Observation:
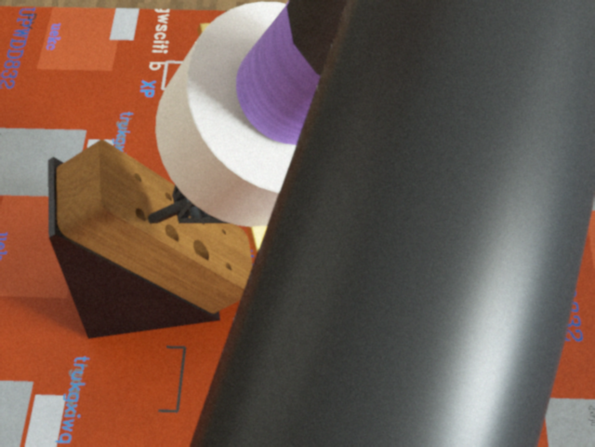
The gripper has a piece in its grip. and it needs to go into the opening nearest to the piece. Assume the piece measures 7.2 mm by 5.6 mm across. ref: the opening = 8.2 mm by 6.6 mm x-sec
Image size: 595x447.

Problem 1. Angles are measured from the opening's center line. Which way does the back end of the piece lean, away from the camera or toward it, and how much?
Toward the camera, 18 degrees.
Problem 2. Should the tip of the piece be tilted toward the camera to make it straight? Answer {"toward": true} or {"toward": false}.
{"toward": true}
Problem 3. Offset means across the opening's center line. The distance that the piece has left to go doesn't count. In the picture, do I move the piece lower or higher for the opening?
Move it higher in the picture.
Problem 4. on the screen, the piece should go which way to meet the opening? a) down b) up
b
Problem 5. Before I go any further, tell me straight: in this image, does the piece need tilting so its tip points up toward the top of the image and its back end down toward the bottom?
No
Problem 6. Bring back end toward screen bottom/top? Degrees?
Toward screen top, 4°
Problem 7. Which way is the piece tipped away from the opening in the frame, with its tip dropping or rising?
rising
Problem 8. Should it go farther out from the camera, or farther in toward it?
Farther in toward the camera, 6 mm.
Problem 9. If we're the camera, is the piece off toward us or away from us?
away from us
